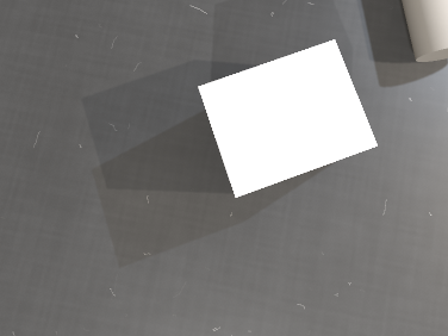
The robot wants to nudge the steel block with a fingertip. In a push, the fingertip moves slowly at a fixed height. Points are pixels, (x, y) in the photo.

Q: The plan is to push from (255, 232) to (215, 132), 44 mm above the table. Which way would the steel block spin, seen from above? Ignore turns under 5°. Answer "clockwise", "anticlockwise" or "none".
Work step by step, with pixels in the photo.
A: In the photo, it goes mostly up.
The center of mass is at (281, 124). Projected to the push's height, it's at (284, 120).
The push's line passes left of the center of mass.
Pushing up, left of the center of mass, turns it clockwise.
Answer: clockwise
